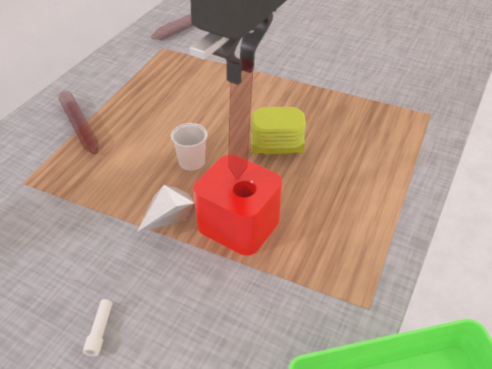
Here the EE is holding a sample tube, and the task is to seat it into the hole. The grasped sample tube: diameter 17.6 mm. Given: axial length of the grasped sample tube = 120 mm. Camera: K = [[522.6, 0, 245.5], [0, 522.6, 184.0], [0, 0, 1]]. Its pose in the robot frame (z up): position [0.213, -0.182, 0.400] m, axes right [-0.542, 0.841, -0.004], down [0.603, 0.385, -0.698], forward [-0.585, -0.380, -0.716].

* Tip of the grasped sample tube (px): (237, 177)
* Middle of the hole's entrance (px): (244, 188)
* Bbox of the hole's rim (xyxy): [232, 180, 256, 197]
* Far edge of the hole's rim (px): (244, 180)
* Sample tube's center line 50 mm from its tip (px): (239, 135)
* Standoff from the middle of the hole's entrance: 1.7 mm
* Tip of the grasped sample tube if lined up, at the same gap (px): (244, 187)
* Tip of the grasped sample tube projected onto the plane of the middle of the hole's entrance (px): (237, 179)
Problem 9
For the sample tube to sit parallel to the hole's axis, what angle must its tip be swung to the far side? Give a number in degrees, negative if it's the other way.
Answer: 1
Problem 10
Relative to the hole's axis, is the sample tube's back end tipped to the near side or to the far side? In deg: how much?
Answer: Far side, 1°
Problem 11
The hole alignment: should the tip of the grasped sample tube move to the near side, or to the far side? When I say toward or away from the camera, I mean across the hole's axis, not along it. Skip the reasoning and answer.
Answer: Near side
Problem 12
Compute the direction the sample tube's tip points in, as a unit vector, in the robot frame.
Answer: [0.05, -0.02, -1.00]
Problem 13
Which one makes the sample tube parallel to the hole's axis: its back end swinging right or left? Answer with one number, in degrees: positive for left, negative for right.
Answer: 3
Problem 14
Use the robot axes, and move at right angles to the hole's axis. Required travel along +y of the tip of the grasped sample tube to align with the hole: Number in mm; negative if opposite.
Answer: 12.2
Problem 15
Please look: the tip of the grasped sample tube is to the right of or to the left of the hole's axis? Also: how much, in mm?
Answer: Left, 6.5 mm
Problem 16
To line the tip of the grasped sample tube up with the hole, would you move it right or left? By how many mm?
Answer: Right, 6.5 mm
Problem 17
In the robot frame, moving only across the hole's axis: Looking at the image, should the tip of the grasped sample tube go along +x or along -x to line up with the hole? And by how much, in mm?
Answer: +x, 6.6 mm
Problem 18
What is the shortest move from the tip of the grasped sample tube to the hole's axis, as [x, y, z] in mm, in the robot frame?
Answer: [6.6, 12.2, 0.0]
